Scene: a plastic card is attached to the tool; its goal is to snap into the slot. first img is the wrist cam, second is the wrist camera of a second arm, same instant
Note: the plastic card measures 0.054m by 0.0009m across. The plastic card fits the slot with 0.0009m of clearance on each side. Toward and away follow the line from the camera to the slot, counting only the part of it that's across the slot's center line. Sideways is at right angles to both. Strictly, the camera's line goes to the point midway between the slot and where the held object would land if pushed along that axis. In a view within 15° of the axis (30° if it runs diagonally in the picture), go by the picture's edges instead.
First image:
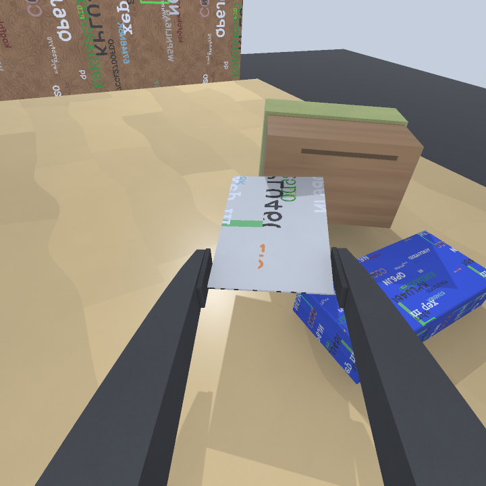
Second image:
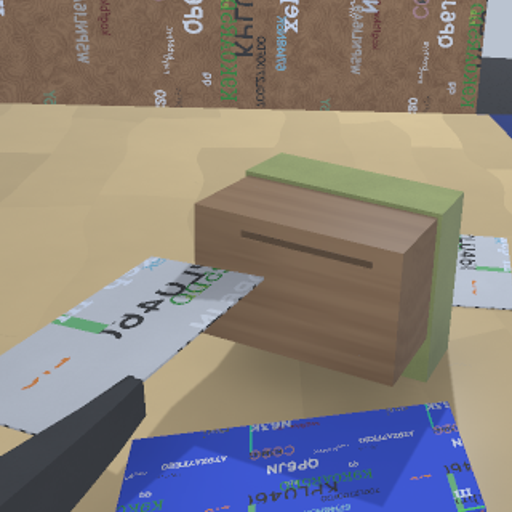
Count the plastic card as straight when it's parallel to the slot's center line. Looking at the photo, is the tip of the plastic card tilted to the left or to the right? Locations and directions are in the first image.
To the right.

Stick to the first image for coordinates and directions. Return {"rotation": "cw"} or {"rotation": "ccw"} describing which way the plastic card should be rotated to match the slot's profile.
{"rotation": "cw"}

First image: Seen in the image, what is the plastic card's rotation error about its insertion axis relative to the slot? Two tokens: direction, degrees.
anticlockwise 6

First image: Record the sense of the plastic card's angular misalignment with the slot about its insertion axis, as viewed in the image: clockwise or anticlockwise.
anticlockwise

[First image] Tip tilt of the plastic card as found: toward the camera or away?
As found, the tip is tilted 5° toward the camera.

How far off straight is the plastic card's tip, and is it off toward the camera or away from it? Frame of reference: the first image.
5°, toward the camera

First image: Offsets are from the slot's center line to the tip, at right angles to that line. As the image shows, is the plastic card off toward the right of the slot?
No

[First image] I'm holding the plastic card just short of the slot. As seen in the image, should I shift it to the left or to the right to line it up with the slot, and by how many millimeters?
To the right, 43.2 mm
